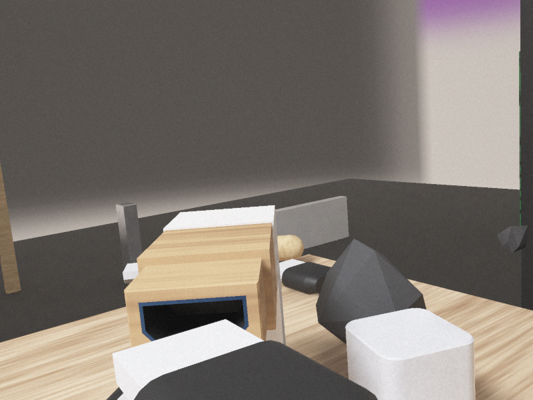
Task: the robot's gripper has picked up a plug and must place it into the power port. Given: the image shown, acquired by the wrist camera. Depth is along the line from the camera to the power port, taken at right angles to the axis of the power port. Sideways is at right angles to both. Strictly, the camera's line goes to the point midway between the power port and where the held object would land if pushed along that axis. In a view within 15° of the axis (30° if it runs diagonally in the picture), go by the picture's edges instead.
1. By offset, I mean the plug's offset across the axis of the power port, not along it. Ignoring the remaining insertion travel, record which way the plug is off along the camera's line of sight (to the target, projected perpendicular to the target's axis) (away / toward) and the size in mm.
Toward, 1.6 mm
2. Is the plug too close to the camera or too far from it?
Too close
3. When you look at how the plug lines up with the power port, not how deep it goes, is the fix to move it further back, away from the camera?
Yes
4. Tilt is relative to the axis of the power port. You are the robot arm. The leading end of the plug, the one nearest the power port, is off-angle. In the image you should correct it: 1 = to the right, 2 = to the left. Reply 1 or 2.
1
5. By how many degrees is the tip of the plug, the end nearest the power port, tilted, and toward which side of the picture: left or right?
27.1° to the left
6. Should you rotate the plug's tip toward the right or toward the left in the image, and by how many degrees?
Toward the right, 27.1°
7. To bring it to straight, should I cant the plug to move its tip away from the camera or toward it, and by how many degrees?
Tip toward the camera, 19.0°
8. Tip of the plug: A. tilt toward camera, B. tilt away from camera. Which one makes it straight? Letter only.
A
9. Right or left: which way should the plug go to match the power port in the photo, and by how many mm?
Right, 0.8 mm
